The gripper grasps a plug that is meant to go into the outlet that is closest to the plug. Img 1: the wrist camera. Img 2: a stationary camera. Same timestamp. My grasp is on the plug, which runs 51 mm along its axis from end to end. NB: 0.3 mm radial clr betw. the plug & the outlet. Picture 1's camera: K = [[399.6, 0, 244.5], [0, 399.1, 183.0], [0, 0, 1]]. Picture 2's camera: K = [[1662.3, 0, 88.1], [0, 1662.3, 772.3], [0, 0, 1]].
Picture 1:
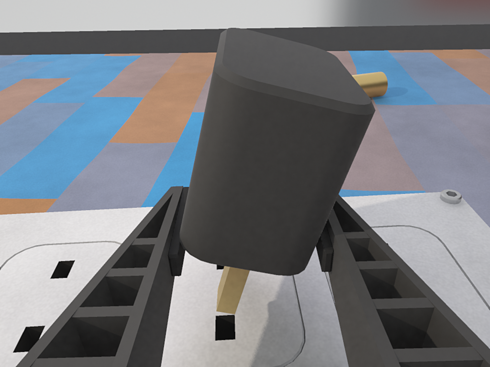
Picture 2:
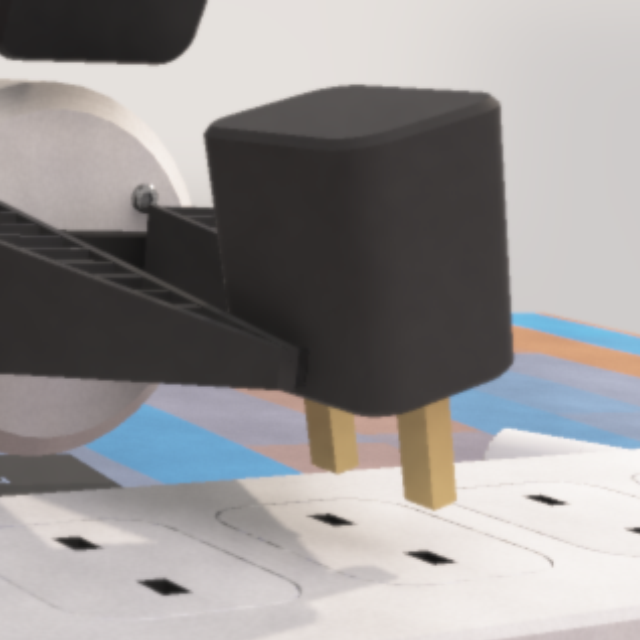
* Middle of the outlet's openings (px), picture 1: (225, 290)
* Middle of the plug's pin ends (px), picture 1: (227, 267)
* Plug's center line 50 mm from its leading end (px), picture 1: (288, 63)
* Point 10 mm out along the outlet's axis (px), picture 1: (222, 260)
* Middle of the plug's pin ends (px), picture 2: (381, 484)
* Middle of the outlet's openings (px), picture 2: (379, 538)
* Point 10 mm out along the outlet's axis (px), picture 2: (387, 469)
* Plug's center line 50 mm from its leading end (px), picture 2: (345, 115)
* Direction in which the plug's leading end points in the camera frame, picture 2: [0.18, 0.85, 0.49]
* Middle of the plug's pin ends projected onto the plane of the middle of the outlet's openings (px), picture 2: (374, 538)
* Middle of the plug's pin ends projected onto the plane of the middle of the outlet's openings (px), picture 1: (228, 290)
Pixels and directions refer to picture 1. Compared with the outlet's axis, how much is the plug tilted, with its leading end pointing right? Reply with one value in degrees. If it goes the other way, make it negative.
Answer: -16
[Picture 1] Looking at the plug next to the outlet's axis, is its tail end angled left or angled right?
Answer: Right
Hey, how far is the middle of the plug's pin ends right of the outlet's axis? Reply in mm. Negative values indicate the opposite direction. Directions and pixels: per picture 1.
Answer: 0.9
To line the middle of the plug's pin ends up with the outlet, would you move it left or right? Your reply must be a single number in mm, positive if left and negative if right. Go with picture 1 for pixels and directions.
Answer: 0.9
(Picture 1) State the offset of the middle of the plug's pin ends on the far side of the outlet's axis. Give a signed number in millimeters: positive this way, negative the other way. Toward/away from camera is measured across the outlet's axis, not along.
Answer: 0.0
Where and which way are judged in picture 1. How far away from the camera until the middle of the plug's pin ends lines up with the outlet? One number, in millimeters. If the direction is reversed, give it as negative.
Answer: 0.0
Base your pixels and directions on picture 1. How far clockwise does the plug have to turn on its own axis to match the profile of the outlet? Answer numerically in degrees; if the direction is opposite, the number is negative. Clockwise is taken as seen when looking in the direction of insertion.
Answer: -2
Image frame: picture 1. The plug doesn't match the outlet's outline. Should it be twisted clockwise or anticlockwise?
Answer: anticlockwise
